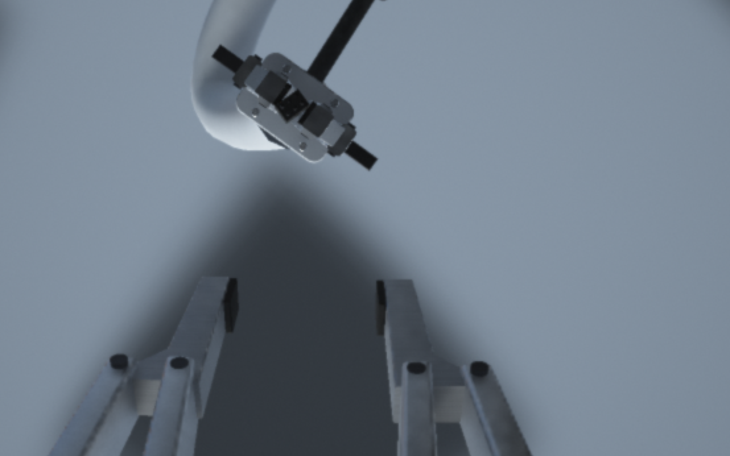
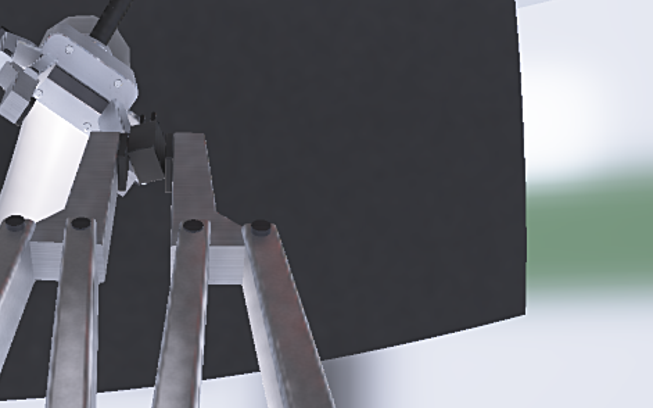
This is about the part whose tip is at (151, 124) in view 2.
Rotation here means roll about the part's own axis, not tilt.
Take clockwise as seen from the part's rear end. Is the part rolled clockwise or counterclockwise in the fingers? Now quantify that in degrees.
17° counterclockwise
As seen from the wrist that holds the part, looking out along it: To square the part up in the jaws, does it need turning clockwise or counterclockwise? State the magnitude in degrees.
17° clockwise
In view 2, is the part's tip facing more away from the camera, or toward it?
away
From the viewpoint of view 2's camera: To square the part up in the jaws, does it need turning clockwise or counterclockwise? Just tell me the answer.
clockwise
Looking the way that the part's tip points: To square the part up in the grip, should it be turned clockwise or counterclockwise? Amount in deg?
17° clockwise
